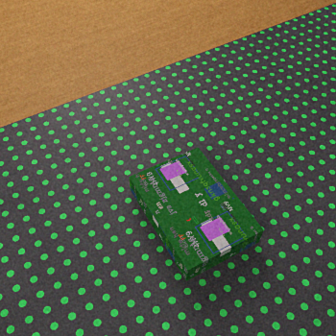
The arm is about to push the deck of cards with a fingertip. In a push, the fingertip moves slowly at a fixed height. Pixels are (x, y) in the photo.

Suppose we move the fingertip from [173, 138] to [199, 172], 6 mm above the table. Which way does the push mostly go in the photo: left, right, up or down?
down

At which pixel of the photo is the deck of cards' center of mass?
[192, 208]

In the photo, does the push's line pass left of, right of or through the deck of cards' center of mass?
Right of it

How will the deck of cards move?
It slides, and turns clockwise by about 10° (seen from above).
